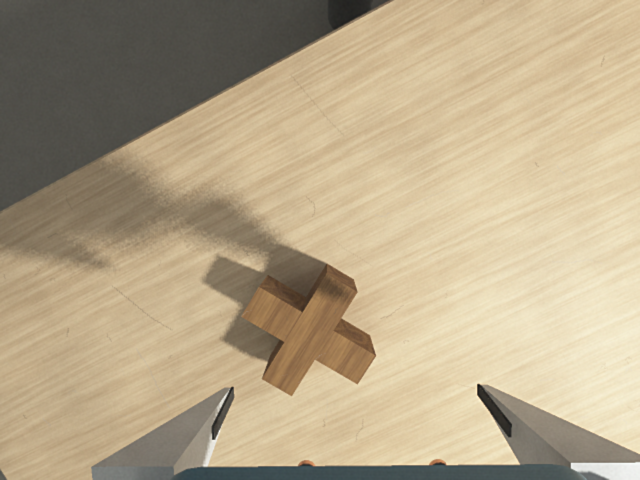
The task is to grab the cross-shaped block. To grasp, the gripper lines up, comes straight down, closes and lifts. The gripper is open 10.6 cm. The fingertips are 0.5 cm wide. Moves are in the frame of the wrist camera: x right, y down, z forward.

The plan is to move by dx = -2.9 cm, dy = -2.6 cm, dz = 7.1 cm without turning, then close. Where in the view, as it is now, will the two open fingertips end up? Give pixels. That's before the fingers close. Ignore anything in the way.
(213, 305) and (382, 302)

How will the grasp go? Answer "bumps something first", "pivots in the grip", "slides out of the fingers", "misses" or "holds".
holds
